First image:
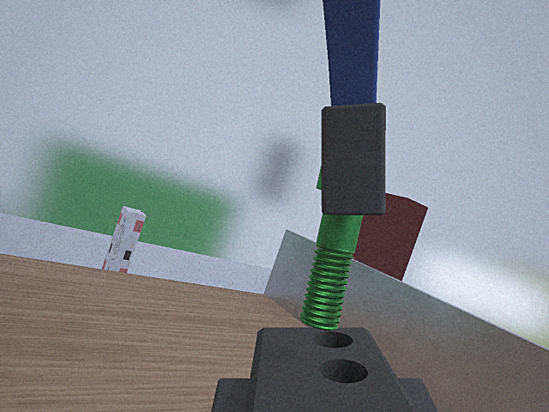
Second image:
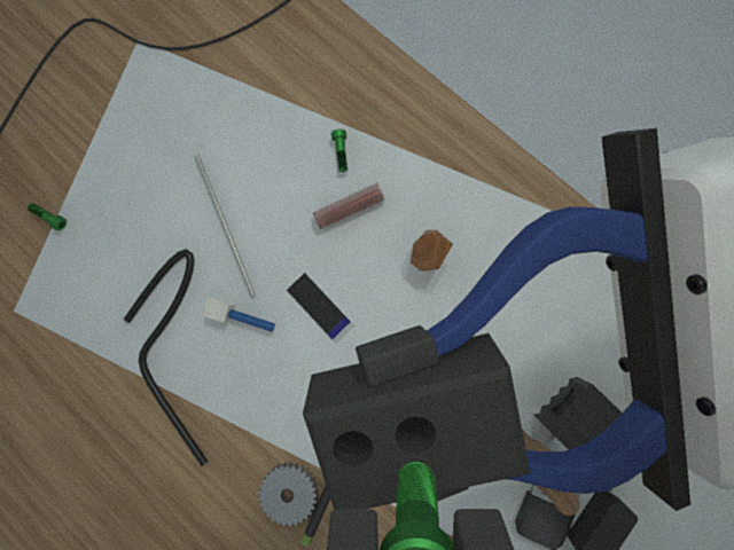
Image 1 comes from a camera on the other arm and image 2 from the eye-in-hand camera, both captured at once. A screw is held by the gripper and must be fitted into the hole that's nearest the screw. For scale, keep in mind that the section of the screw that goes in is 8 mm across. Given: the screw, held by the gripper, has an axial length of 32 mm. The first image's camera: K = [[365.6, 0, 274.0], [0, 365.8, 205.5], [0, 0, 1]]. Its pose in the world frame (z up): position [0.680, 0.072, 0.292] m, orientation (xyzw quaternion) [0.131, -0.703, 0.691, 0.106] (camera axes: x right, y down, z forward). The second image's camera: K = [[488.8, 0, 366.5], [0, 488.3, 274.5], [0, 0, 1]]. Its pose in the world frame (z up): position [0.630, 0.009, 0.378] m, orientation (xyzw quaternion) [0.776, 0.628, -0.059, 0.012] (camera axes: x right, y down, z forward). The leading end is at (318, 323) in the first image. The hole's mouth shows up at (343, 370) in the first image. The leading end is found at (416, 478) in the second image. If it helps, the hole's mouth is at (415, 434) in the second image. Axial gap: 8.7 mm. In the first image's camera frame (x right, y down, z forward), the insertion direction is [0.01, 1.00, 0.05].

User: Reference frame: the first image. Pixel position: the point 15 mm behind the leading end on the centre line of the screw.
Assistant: (334, 249)
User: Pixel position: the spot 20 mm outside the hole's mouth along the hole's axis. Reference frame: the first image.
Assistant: (343, 268)
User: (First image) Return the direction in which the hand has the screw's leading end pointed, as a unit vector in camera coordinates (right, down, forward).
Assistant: [-0.21, 0.98, 0.01]
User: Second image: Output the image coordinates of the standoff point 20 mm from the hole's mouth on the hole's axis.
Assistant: (426, 497)
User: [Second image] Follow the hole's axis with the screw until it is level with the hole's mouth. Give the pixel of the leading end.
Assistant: (412, 453)
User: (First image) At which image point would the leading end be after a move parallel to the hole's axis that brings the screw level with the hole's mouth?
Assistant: (318, 366)
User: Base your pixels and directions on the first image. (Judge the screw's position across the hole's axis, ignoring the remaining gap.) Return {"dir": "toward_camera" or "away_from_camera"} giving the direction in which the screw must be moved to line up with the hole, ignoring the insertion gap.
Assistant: {"dir": "toward_camera"}
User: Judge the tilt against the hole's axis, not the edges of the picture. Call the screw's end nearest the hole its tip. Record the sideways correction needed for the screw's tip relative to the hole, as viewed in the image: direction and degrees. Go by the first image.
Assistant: Right, 12°
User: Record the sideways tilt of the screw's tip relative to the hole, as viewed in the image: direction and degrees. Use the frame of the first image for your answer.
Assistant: Left, 12°
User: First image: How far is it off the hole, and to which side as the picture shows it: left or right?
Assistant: 4.8 mm to the left
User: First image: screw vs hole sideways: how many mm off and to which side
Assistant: 4.8 mm, left
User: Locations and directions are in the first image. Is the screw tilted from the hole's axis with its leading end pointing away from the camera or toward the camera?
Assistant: Toward
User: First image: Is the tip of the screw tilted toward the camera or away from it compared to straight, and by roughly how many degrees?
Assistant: Toward the camera, 4°
